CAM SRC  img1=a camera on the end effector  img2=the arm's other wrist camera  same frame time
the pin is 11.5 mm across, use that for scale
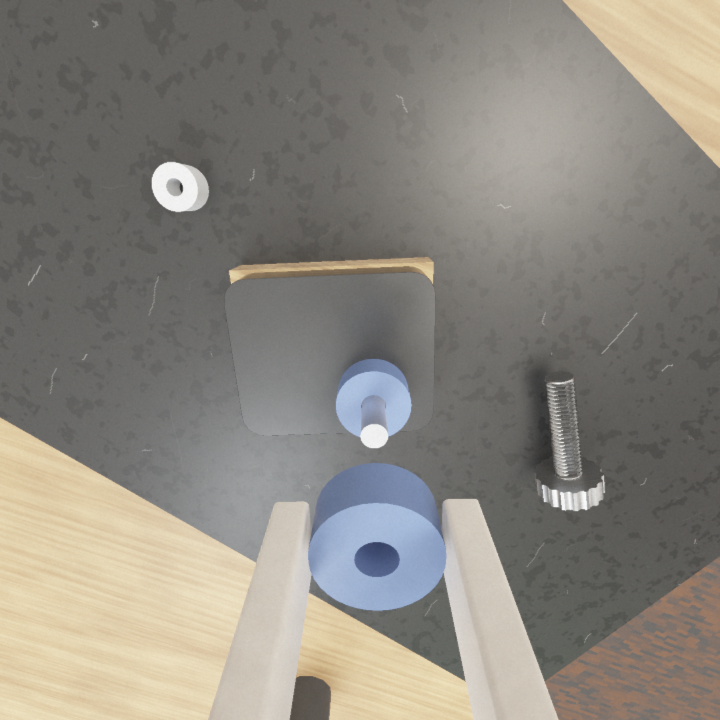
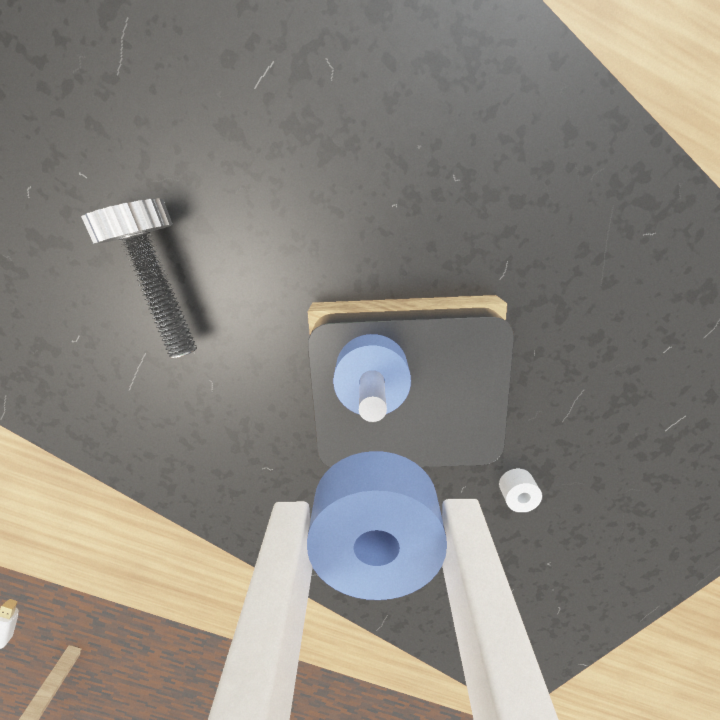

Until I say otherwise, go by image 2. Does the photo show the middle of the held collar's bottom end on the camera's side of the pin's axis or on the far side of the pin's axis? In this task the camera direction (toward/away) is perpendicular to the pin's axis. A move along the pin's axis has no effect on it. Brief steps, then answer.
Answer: Image 2: leading end at (375, 503), pin at (372, 409)
Image 1: leading end at (375, 513), pin at (374, 436)
Let g be the gap along the axis, d the offset away from image 2's camera, and s the offset to the right in image 2
s ≈ 0.2 mm
In image 2 it looks 27.7 mm out along the axis: 0.46 g + 0.89 d = 27.7
In image 1 it looks 22.9 mm out along the axis: 0.51 g - 0.86 d = 22.9
Solving: g = 52.0 mm, d = 4.2 mm
Final answer: far side
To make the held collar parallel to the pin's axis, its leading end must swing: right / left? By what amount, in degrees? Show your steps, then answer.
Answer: Leading end at (375, 503)
10 mm back along its center line: (376, 527)
If it were straight, that would be at (376, 527)
The difference has a component of 0.0 px right
At about 3.64 px/mm, that's 0.0 / 3.64 = 0.0 mm
Its back end leans asin(0.0 / 10) = 0° that way
Final answer: 0 deg
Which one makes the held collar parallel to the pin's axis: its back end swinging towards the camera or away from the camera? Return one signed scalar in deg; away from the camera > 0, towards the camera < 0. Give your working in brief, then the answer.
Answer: If it were straight, the held collar would be seen about 39° from end-on
It's seen about 39° from end-on
Its back end leans 39 - 39 = 0°
Final answer: 0
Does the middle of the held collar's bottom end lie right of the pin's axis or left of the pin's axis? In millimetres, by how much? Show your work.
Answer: Leading end at (375, 503), pin at (372, 409)
Gap along the axis ≈ 52.5 mm
Pushed straight on, it lands at (373, 418)
Its miss has a component of 0.5 px right
Scale that way ≈ 2.44 px/mm
Offset = 0.5 / 2.44 = 0.2 mm
Final answer: 0.2 mm right
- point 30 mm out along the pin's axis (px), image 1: (375, 479)
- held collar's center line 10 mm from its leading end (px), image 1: (376, 538)
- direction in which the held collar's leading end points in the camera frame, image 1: [0.02, -0.35, 0.94]
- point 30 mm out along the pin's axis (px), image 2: (373, 449)
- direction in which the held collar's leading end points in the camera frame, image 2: [0.02, -0.36, 0.93]
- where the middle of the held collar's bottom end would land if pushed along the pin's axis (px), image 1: (373, 427)
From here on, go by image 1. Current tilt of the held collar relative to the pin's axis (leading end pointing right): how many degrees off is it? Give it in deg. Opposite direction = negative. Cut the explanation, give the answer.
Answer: 0
